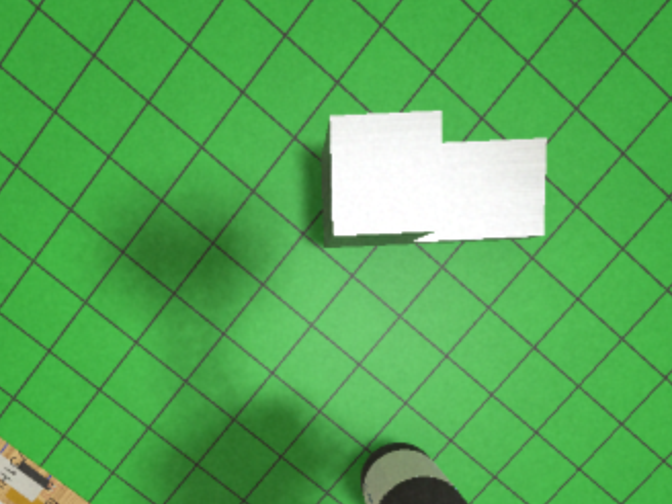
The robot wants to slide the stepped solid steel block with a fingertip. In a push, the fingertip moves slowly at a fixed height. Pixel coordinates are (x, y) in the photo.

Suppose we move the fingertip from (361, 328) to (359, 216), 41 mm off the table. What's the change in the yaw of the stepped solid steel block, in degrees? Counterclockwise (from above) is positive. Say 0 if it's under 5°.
-13
